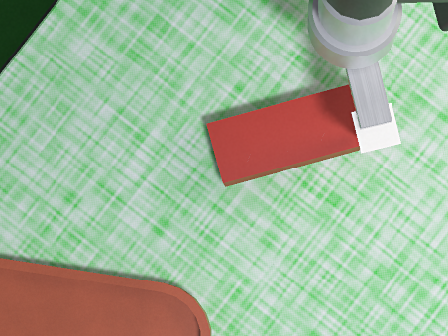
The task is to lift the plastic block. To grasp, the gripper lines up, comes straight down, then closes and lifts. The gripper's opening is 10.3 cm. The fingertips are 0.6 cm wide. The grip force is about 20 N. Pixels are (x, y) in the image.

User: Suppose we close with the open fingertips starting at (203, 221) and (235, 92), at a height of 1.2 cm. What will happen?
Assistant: It slips out as the fingers close.
